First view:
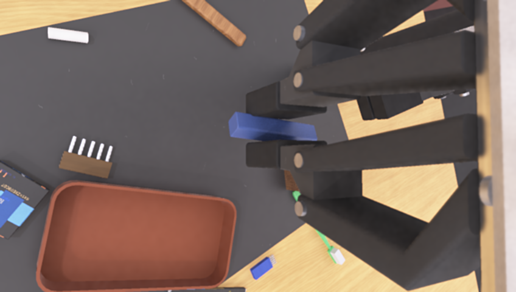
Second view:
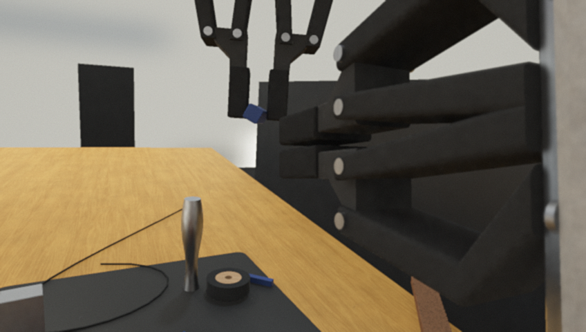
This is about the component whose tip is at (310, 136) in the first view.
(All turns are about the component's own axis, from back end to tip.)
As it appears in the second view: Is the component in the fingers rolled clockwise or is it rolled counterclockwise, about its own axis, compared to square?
clockwise

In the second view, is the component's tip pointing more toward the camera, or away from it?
toward

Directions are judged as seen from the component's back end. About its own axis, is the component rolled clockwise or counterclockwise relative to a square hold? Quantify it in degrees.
27° counterclockwise

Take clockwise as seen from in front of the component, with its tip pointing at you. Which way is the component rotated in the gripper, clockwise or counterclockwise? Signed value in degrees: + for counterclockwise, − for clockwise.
-27

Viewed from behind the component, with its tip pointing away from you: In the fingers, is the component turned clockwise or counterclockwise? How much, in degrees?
27° counterclockwise
